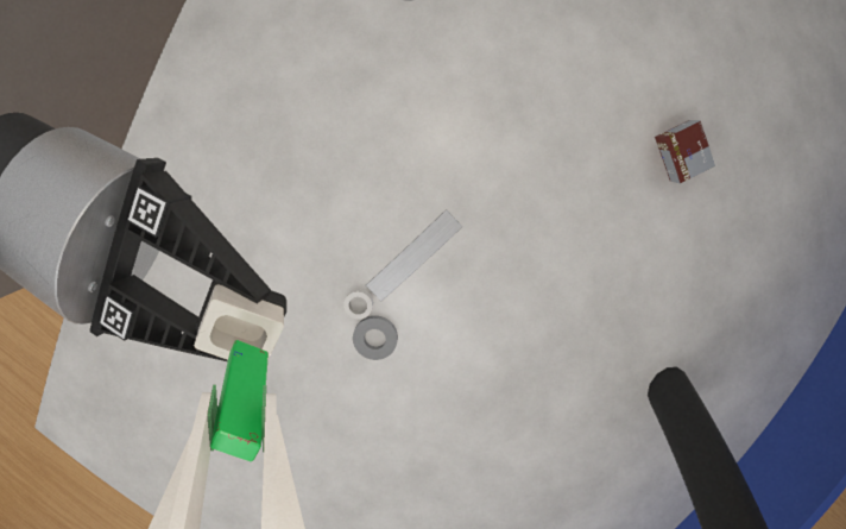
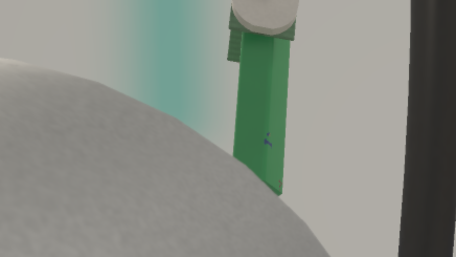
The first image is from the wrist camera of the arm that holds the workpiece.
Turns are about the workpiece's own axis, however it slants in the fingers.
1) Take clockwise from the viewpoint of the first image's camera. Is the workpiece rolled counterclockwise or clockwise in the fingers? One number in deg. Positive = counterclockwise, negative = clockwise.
-23
